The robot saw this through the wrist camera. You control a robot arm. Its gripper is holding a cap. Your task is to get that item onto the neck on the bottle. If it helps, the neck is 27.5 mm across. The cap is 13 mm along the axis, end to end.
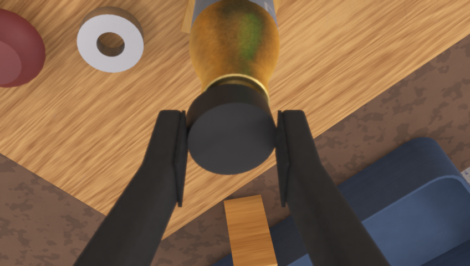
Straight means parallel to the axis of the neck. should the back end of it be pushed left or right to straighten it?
left
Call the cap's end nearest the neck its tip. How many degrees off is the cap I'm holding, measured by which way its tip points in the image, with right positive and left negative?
-8°
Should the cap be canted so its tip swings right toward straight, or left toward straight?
Right
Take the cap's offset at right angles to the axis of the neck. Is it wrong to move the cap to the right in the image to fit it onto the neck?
No
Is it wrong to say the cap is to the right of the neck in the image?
Yes
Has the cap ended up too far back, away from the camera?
Yes
